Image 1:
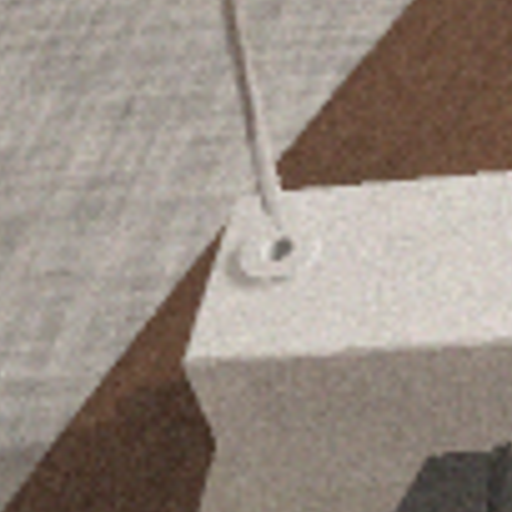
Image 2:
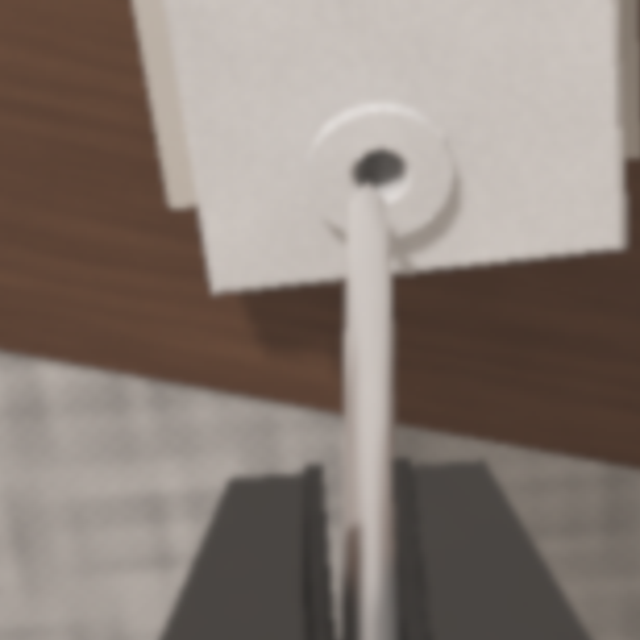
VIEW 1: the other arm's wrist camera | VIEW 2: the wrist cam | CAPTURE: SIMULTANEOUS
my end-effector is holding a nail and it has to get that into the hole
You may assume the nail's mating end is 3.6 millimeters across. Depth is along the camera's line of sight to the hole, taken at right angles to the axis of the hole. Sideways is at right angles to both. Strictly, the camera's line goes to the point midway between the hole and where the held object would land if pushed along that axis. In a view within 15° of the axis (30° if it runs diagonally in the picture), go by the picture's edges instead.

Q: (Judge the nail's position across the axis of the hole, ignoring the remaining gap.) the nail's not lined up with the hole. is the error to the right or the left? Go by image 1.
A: to the right
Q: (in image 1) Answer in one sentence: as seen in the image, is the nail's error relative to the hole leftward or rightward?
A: Its error is rightward.
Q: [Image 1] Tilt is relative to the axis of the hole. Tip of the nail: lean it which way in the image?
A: Right
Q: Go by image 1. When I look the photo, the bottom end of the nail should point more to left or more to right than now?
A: right
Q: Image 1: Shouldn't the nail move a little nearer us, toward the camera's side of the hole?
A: Yes
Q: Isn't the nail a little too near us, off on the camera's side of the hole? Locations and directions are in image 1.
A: No
